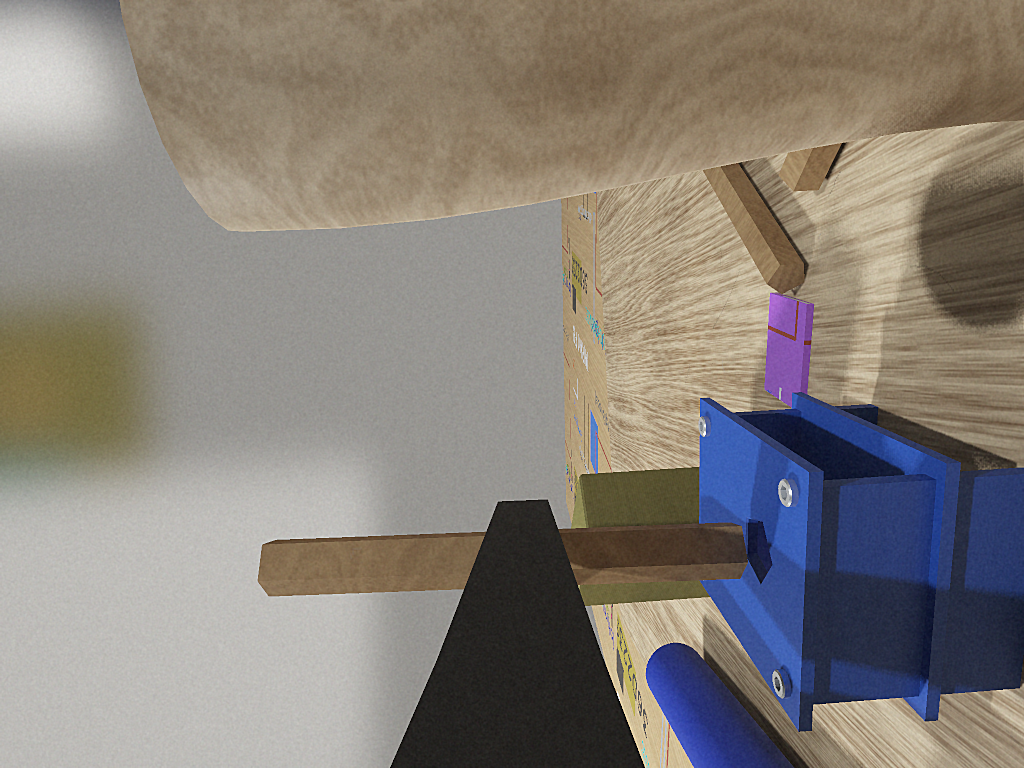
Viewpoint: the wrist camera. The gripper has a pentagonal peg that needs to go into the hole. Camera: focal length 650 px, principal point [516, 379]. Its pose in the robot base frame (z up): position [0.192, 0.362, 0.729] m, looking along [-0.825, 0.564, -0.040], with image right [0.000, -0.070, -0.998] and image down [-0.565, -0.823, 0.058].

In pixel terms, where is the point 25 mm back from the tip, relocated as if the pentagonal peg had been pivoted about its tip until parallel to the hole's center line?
[611, 557]

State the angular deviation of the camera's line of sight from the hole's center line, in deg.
69°

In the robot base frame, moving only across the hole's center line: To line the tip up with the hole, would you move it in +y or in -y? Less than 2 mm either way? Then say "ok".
ok

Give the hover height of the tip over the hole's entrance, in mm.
4 mm

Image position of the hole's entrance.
[757, 547]

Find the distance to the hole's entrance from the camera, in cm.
13.9 cm

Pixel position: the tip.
[737, 548]

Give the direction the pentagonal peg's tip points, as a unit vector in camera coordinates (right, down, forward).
[1.00, -0.04, -0.01]

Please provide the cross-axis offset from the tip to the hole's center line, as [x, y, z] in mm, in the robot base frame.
[0.2, -0.2, 0.0]

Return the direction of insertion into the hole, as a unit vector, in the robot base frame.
[0.00, 0.00, -1.00]

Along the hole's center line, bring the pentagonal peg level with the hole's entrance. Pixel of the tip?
[756, 547]

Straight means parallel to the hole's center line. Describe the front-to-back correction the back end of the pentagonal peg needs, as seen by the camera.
Leaning toward the camera

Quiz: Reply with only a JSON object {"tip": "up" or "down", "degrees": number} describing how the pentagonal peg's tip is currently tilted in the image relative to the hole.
{"tip": "down", "degrees": 2}

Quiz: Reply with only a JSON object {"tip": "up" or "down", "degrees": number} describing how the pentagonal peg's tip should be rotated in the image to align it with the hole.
{"tip": "up", "degrees": 2}
